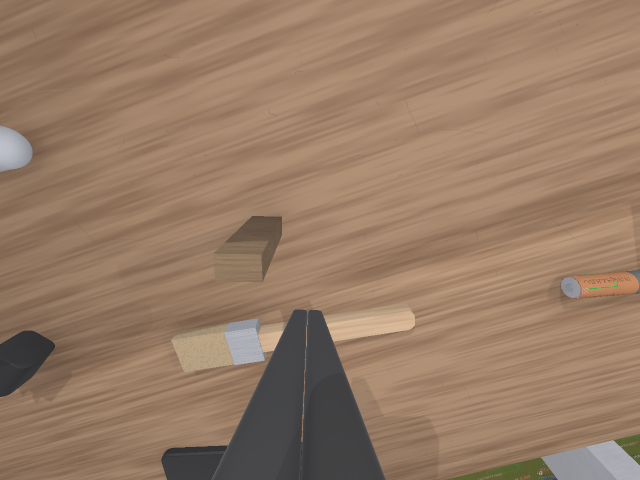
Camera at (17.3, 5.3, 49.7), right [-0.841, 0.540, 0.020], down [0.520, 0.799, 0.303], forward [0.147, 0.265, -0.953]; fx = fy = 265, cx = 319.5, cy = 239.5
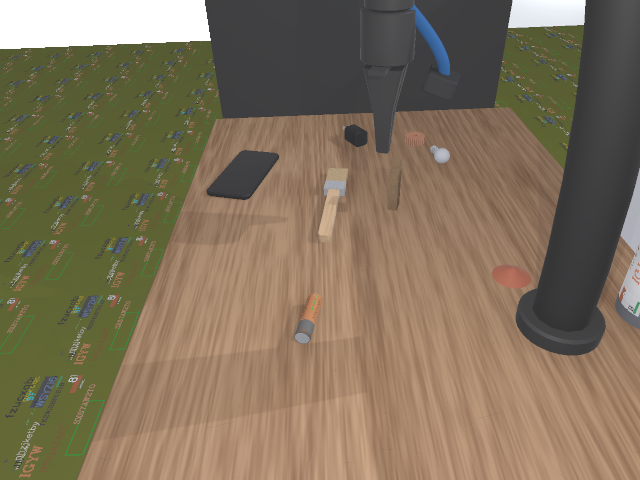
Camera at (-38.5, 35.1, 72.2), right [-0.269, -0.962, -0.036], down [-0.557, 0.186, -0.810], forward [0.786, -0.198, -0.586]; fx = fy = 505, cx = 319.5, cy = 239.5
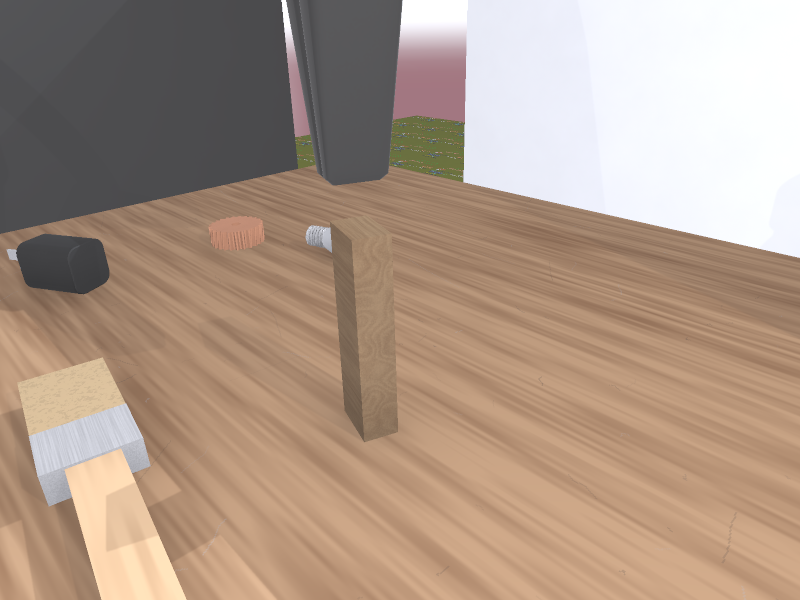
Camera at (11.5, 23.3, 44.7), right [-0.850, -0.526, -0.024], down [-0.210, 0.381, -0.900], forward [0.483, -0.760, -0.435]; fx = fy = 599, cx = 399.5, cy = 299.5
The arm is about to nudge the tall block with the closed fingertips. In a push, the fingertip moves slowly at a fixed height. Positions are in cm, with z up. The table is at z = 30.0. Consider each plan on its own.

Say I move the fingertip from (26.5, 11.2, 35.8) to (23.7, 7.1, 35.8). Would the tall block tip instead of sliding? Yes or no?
Yes

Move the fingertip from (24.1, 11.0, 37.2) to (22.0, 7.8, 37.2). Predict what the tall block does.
It starts to tip over.
